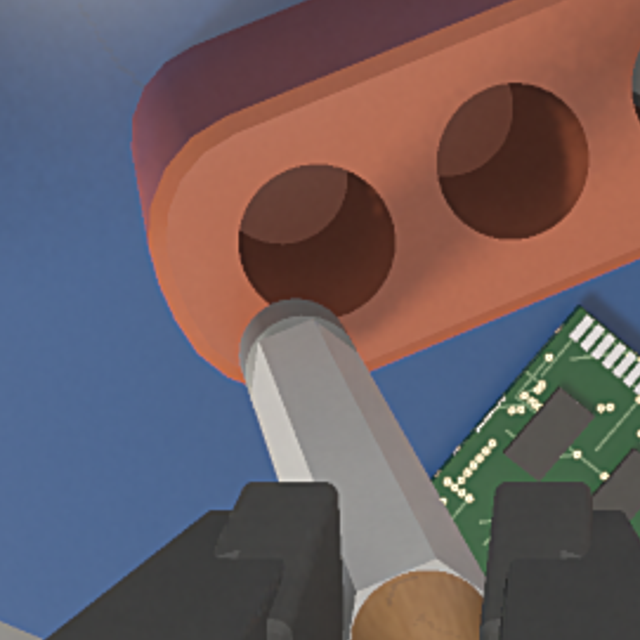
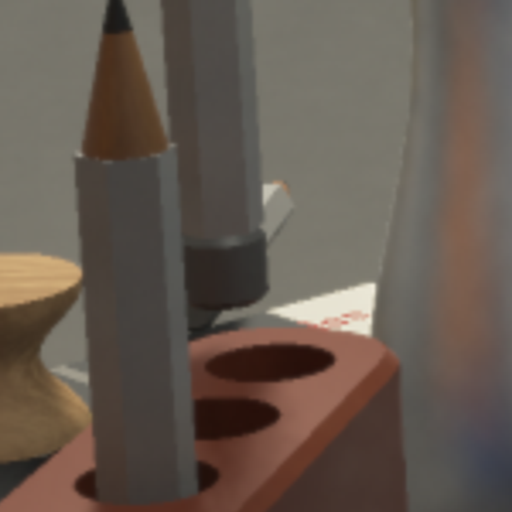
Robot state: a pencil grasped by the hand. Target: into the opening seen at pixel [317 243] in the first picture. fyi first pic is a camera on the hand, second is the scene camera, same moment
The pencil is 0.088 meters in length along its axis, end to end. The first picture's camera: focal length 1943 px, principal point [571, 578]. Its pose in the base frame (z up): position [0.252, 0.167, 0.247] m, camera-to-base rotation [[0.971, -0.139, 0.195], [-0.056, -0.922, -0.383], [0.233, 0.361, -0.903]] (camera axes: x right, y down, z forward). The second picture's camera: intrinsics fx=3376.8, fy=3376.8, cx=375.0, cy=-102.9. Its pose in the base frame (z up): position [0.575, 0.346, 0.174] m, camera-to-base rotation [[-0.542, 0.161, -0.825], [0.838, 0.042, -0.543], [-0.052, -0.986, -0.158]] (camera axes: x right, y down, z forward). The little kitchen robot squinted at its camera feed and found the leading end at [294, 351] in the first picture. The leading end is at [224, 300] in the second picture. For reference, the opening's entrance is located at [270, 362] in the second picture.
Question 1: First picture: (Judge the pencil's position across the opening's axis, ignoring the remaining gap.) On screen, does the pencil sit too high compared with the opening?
No

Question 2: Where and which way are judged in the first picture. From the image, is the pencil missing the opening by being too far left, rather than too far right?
Yes

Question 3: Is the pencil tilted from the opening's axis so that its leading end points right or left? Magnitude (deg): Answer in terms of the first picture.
0 degrees
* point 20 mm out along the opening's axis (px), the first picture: [343, 290]
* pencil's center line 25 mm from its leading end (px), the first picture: [327, 425]
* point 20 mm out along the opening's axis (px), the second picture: [260, 194]
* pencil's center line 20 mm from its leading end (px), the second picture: [214, 134]
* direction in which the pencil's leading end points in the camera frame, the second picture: [0.05, 0.98, 0.17]
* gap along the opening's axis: 0.5 cm
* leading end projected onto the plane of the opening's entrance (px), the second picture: [227, 344]
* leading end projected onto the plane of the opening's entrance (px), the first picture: [288, 336]
